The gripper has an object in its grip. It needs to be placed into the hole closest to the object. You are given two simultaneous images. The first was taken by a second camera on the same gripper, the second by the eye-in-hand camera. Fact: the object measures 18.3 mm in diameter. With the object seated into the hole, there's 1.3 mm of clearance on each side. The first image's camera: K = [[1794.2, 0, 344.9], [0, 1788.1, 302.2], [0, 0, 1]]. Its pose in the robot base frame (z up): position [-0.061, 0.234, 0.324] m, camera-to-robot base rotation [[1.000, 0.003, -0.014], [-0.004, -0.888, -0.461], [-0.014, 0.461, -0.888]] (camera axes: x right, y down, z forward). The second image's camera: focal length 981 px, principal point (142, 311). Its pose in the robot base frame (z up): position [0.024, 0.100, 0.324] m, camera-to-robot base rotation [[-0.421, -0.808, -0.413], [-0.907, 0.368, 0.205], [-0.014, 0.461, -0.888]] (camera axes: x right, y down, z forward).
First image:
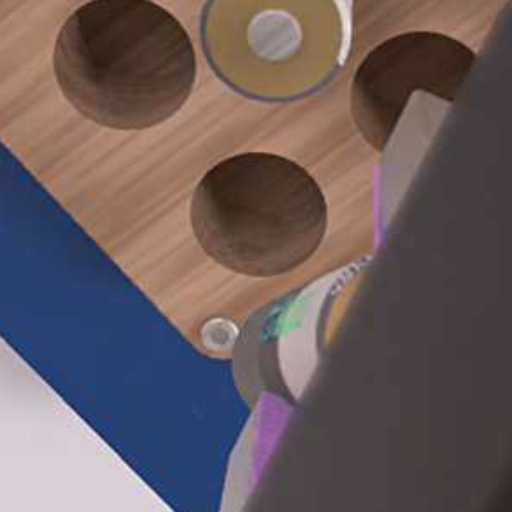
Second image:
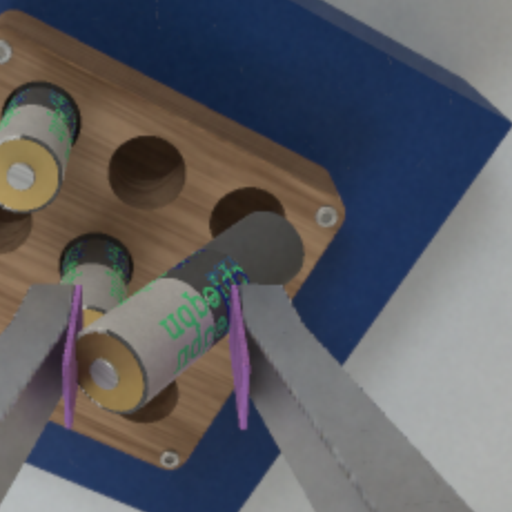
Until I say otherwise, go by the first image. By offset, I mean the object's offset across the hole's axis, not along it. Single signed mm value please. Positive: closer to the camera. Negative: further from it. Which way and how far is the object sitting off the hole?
-4.4
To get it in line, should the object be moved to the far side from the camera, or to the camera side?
To the camera side, 4.4 mm.
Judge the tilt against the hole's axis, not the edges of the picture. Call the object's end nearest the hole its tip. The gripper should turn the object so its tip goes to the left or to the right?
So the tip goes to the right.
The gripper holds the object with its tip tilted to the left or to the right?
The tip is tilted to the left.
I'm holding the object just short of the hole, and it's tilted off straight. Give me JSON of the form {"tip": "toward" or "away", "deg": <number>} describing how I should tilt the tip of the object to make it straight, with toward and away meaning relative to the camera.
{"tip": "toward", "deg": 32}
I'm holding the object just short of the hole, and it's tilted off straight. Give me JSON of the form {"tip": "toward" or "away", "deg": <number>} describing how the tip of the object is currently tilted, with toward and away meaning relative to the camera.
{"tip": "away", "deg": 32}
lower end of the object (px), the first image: (298, 362)
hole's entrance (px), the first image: (258, 215)
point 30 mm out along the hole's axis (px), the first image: (246, 306)
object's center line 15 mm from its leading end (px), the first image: (317, 357)
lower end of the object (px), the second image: (269, 247)
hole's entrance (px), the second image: (247, 223)
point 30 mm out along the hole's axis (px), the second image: (257, 270)
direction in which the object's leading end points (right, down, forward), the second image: [0.56, -0.41, 0.72]
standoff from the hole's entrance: 36.2 mm
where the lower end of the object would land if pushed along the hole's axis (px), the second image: (256, 192)
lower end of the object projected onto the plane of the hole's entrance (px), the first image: (306, 246)
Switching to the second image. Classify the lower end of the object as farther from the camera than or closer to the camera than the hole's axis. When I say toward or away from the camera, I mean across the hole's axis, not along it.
closer
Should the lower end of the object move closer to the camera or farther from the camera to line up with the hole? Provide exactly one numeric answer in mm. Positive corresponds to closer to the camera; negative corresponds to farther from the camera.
-8.0
